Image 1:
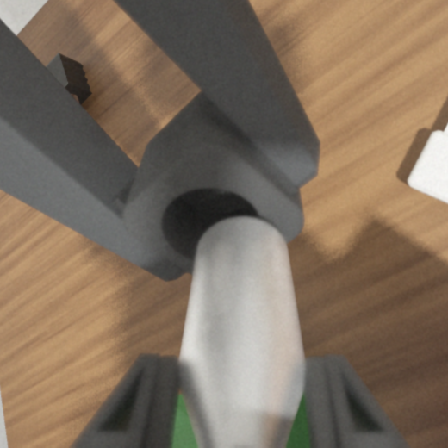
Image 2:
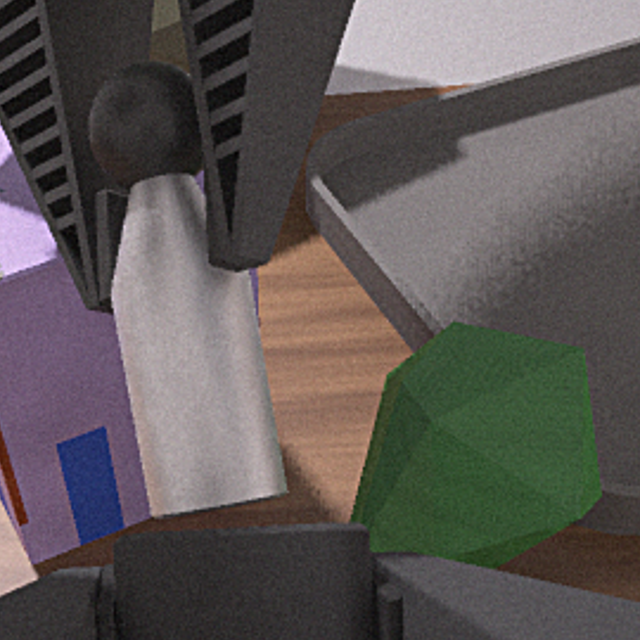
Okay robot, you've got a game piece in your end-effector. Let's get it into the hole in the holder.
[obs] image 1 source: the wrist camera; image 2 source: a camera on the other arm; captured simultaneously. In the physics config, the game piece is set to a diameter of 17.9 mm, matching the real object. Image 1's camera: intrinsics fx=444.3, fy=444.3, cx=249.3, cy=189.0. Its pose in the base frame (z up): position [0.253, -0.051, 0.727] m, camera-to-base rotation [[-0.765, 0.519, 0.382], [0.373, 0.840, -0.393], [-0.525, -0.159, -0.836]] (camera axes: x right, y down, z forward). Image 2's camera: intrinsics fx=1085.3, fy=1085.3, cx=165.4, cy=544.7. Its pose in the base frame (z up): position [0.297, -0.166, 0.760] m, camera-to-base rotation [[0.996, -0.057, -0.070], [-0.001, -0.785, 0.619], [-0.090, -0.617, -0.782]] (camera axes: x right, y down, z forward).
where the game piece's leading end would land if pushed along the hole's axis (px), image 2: (221, 539)
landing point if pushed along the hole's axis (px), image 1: (242, 240)
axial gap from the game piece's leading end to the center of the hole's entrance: 4 mm
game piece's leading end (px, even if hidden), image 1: (242, 255)
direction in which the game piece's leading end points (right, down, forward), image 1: [-0.01, -0.45, 0.89]
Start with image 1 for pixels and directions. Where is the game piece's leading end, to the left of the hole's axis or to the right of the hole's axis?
right
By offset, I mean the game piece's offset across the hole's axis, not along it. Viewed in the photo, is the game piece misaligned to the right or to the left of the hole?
Right
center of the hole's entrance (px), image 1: (211, 228)
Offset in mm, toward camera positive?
-3 mm
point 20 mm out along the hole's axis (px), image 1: (204, 308)
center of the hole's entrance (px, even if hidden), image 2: (241, 535)
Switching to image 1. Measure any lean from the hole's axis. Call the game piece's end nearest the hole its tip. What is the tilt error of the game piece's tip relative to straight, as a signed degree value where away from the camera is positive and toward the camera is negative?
+10°
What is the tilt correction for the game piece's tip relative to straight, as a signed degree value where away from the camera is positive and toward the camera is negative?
-10°
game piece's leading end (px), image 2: (219, 507)
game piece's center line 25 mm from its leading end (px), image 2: (185, 315)
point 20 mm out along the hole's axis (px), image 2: (232, 375)
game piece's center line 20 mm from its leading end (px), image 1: (242, 328)
